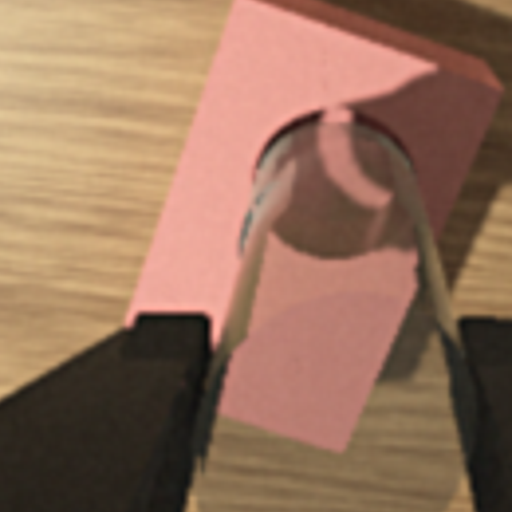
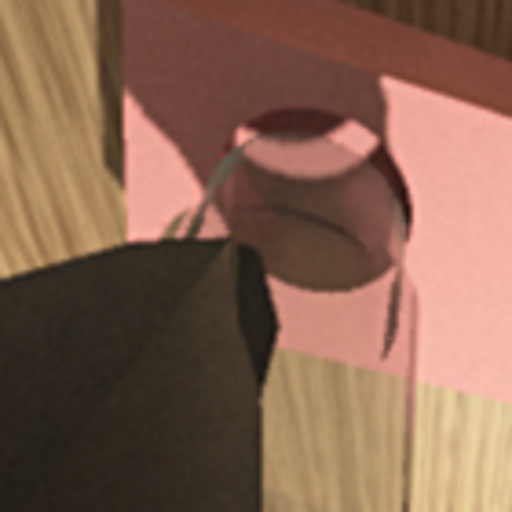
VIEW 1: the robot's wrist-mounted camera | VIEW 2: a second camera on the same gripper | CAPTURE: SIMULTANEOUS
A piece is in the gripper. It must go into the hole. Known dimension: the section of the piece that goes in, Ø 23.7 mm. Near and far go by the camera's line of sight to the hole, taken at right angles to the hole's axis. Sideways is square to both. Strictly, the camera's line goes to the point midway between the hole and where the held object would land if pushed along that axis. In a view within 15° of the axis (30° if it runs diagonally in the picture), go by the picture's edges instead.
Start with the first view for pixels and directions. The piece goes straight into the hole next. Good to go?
Yes. It's lined up and straight, so guide it straight in.
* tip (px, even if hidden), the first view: [335, 197]
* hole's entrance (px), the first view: [334, 186]
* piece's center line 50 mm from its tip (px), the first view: [330, 438]
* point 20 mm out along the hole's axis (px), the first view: [333, 249]
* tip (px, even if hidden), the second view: [308, 227]
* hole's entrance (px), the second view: [315, 209]
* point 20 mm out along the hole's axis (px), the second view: [290, 303]
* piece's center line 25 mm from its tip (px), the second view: [273, 359]
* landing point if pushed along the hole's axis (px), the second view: [313, 208]
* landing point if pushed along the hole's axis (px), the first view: [335, 185]
